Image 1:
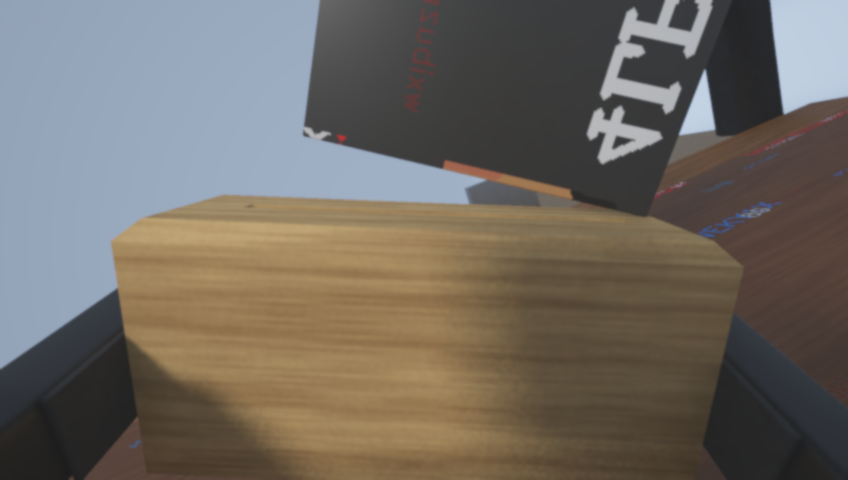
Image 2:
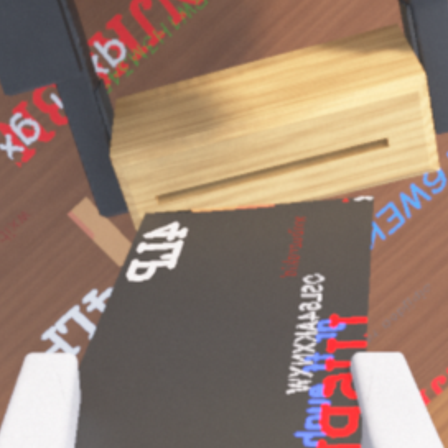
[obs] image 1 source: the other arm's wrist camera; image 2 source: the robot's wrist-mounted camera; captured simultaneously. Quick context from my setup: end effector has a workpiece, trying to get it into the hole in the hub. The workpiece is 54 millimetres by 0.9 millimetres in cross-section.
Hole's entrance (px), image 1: (437, 213)
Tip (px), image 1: (470, 175)
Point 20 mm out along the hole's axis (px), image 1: (443, 66)
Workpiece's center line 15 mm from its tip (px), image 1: (496, 73)
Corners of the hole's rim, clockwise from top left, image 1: (243, 207), (251, 204), (626, 219), (634, 222)
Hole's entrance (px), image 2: (270, 172)
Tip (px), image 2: (256, 206)
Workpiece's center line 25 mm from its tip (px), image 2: (242, 262)
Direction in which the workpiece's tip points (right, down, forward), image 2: [0.19, -0.55, 0.81]
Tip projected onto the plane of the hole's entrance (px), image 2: (254, 195)
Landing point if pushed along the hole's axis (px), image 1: (468, 208)

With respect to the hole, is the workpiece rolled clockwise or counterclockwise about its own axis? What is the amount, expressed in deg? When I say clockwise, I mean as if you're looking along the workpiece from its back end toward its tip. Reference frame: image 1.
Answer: 5° clockwise

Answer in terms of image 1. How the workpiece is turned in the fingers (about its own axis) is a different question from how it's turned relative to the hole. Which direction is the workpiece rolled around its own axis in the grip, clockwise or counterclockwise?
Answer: Counterclockwise

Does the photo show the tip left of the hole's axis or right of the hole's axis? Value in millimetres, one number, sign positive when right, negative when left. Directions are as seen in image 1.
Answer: 5

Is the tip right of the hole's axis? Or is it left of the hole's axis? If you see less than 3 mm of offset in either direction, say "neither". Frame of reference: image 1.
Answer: Right

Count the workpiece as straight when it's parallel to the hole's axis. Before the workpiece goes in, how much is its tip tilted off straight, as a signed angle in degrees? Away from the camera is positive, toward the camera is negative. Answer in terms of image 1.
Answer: +3°

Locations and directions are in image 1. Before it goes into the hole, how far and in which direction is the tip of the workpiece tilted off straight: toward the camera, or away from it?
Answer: 3° away from the camera

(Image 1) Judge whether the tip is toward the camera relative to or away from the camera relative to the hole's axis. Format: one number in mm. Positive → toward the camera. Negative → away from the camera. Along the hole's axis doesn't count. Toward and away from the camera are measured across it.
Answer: -5

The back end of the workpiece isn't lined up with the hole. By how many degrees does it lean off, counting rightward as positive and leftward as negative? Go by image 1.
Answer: +11°

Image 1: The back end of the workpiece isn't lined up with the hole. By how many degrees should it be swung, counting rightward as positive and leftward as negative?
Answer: -11°

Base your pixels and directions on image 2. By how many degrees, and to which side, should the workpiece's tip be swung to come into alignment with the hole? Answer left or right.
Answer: 11 degrees, left

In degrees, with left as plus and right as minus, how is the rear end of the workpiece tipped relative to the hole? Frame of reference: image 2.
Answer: +11°
